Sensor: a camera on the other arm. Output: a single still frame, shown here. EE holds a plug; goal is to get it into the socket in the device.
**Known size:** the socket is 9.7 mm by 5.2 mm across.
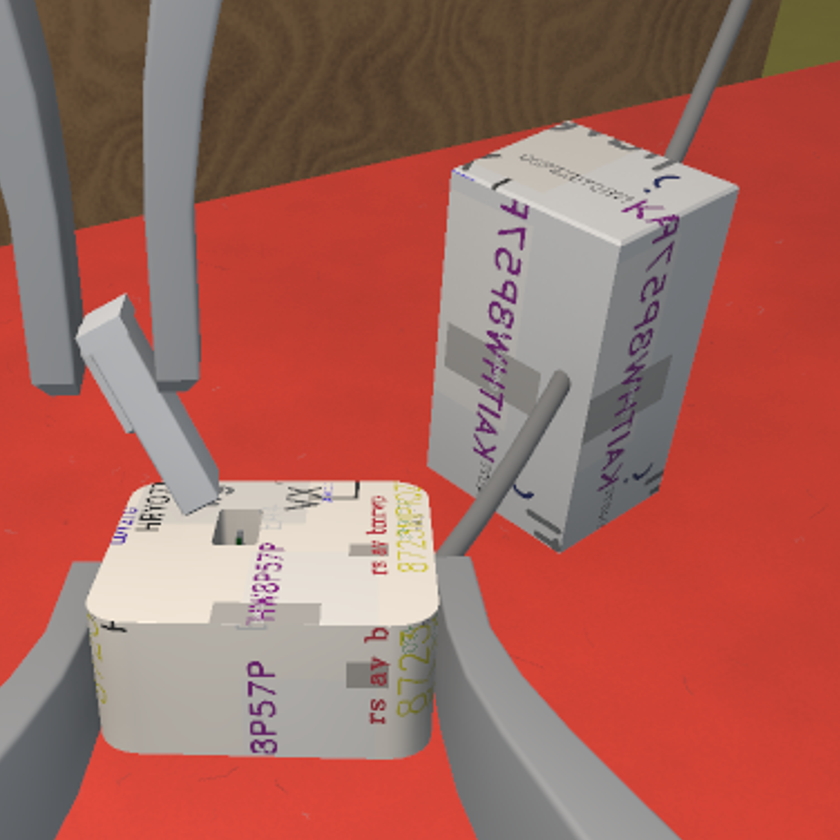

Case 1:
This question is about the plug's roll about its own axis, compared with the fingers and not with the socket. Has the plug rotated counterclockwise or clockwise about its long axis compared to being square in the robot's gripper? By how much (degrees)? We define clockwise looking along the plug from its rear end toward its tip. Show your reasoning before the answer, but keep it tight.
Across its tip, its midline runs from [184, 502] to [220, 485]
Square in the fingers, that would run from [184, 502] to [220, 485]
So it's rolled about 0°
Final answer: 0 degrees
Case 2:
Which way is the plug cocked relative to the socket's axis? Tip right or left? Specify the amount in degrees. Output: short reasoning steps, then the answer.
Tip at [202, 494]
20 mm back along its center line: [111, 332]
If it were straight, that would be at [191, 312]
The difference has a component of 81.9 px left
At about 9.73 px/mm, that's 81.9 / 9.73 = 8.4 mm
Its rear end leans asin(8.4 / 20) = 25° that way, so its tip points right
Final answer: 25 degrees right
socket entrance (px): [238, 526]
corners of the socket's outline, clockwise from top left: [220, 508], [263, 509], [257, 545], [210, 545]
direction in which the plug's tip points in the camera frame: [0.46, 0.77, 0.44]
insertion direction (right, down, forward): [0.04, 0.85, 0.53]
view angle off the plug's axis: 72 degrees
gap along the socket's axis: 4.6 mm
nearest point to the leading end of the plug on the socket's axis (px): [236, 489]
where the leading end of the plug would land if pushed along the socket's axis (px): [204, 531]
